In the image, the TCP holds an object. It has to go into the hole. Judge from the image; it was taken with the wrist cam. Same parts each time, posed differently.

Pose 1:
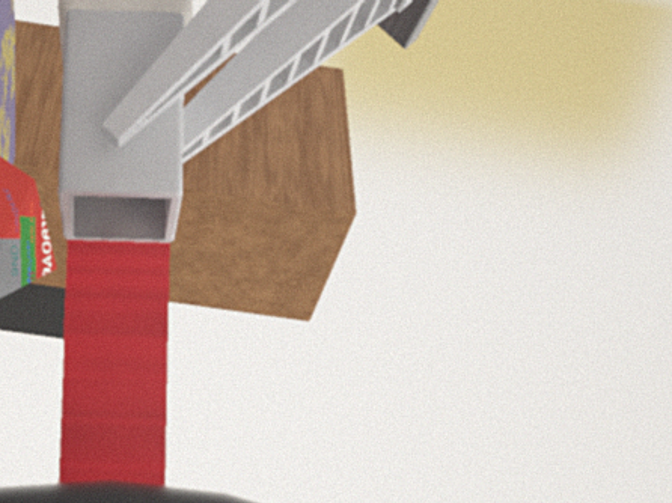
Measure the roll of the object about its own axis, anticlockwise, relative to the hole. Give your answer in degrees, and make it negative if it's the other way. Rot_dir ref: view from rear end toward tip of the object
0
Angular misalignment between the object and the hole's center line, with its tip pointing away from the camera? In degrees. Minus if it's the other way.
0
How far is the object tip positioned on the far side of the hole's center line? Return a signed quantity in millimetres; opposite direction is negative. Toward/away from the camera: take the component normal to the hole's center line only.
0.0
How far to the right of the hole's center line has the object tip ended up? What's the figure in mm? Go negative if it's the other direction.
0.0
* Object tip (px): [118, 260]
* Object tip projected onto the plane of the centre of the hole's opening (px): [119, 219]

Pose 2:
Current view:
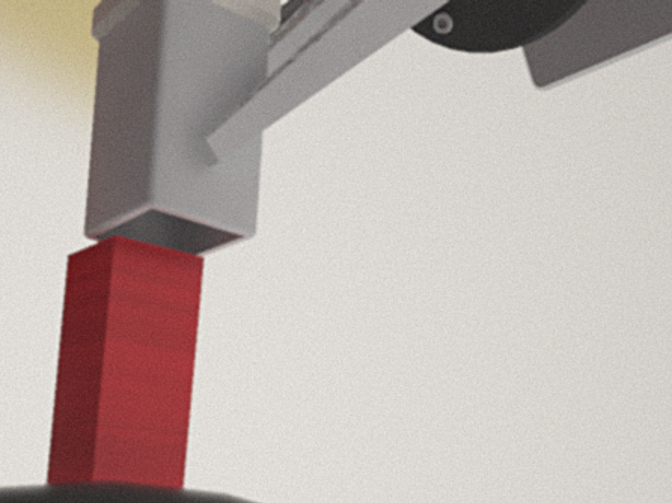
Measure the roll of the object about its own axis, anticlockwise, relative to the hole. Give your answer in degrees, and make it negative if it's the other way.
1
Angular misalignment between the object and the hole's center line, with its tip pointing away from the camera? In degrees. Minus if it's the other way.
-3
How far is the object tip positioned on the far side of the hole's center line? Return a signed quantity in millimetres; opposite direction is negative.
9.7
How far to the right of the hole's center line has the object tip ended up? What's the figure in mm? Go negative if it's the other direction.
-5.6
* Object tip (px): [134, 256]
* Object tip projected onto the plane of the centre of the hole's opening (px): [134, 252]

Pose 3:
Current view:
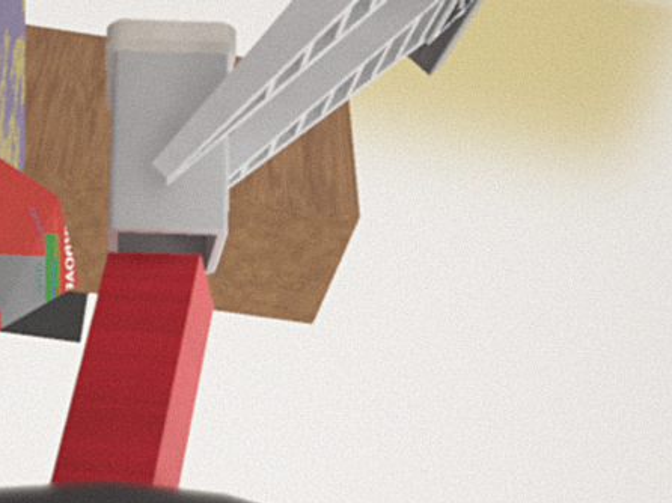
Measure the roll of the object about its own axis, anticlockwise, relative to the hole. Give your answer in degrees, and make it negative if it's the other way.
16
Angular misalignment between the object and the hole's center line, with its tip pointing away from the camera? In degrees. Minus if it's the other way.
13
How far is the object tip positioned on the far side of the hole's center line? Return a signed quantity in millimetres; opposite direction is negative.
3.7
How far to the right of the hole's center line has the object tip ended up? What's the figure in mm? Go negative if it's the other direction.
-0.3
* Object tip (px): [162, 280]
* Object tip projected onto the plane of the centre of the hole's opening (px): [163, 259]

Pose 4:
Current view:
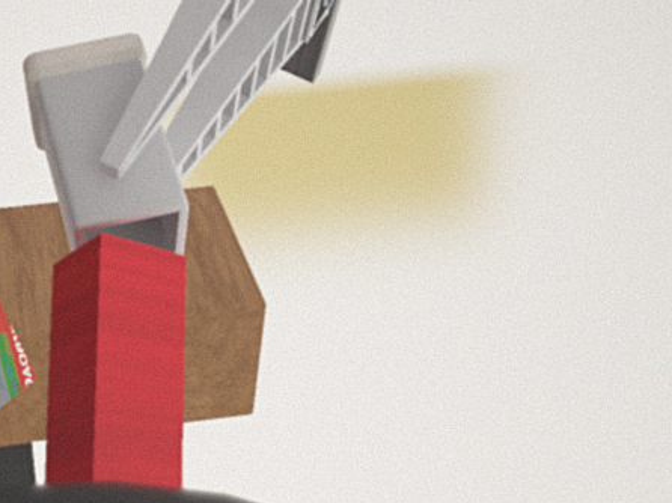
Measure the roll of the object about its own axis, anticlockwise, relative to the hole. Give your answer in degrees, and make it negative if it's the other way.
-31
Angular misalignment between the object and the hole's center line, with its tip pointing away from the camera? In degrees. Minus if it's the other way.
-8
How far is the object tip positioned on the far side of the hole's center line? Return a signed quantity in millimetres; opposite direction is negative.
-7.3
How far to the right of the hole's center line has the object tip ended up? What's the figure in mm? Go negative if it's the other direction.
-3.2
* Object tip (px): [118, 260]
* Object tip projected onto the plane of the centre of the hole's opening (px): [110, 234]
